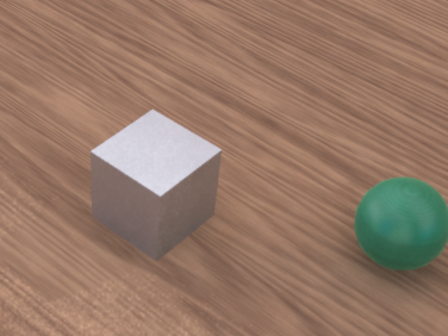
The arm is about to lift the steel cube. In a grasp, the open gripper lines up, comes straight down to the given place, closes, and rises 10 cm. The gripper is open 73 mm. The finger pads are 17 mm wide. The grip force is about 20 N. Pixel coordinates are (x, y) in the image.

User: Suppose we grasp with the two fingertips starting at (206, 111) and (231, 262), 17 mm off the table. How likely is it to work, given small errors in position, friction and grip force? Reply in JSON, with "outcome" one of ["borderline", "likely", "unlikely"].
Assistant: {"outcome": "unlikely"}
